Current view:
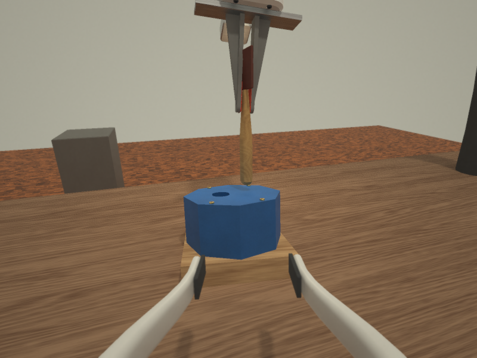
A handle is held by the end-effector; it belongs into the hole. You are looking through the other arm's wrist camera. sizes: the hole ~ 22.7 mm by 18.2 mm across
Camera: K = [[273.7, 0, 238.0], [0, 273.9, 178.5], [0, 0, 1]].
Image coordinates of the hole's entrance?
[220, 194]
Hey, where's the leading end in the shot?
[246, 184]
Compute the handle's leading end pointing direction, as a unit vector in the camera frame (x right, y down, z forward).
[0.02, 0.98, 0.20]
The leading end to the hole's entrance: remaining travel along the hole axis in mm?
6.8 mm
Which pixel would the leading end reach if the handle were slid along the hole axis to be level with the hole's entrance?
[246, 190]
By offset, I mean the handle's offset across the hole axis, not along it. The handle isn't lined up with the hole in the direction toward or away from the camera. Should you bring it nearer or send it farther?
Nearer
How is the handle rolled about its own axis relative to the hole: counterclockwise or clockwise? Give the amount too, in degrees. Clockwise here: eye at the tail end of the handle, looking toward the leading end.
Unclear from this view: probably between 1° counterclockwise and 34° counterclockwise. A closer look or another angle would help.
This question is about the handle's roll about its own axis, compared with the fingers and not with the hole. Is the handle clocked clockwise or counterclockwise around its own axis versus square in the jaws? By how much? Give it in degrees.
Can't tell exactly from this view: probably between 6° clockwise and 27° counterclockwise. A closer look or another angle would help.
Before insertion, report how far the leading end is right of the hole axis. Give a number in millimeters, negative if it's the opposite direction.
28.4
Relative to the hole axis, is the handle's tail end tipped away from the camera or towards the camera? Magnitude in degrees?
2° towards
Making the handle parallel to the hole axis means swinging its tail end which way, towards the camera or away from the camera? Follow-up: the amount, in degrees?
2° away
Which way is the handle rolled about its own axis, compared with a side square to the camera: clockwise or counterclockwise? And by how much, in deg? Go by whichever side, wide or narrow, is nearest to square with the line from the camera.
Unclear from this view: somewhere between 17° counterclockwise and 50° counterclockwise. A closer look or another angle would help.
